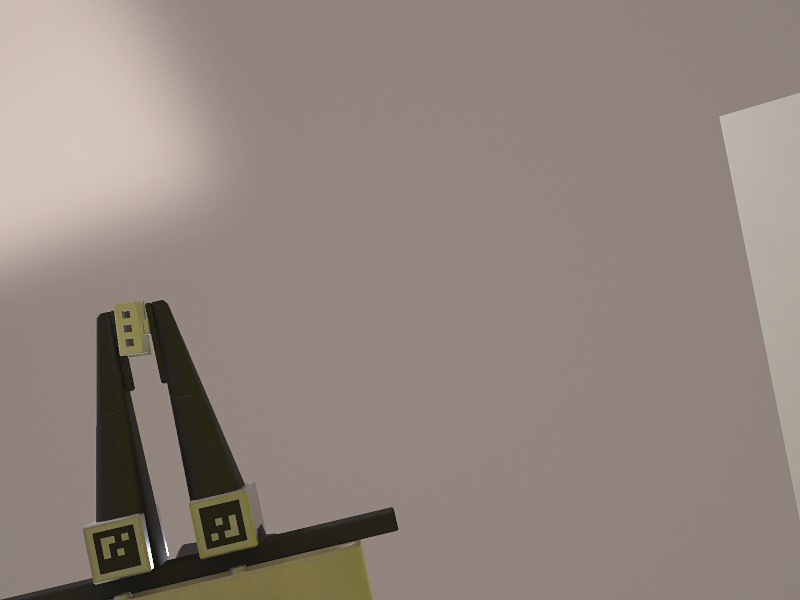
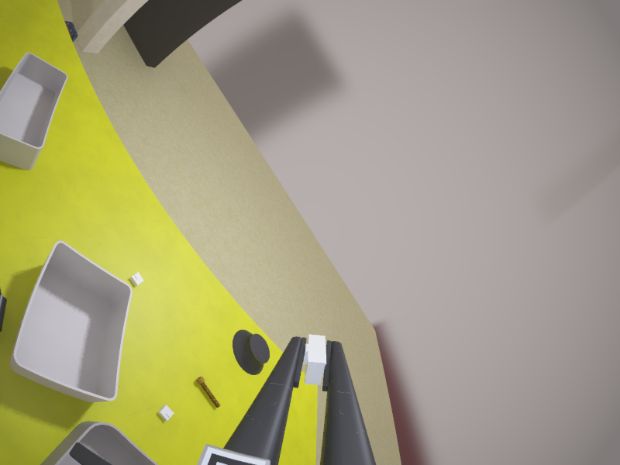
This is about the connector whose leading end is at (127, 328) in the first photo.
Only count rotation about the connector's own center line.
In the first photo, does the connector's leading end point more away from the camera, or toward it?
Toward

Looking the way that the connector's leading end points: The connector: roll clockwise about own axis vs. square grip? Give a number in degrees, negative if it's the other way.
-5

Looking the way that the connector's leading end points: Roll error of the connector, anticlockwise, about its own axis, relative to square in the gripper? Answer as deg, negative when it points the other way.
+5
